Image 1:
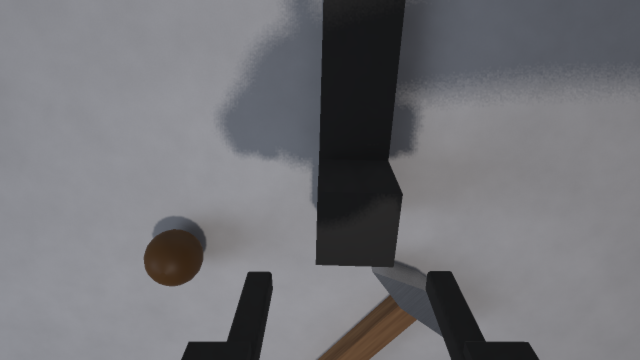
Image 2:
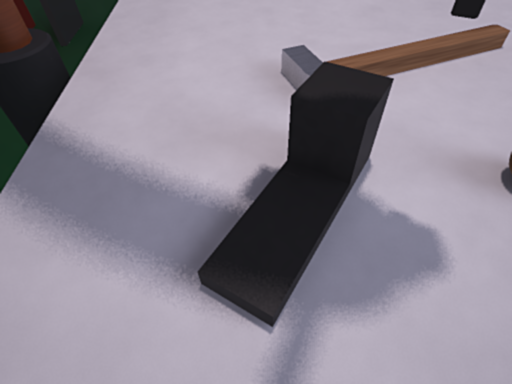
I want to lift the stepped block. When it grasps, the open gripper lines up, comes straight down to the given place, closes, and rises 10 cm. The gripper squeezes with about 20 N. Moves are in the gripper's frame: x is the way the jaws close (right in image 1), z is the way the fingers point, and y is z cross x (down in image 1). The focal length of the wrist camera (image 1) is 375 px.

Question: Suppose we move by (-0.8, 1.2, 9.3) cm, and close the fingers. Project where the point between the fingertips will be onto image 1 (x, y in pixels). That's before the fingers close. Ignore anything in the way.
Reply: (330, 208)

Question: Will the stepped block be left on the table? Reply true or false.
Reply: true
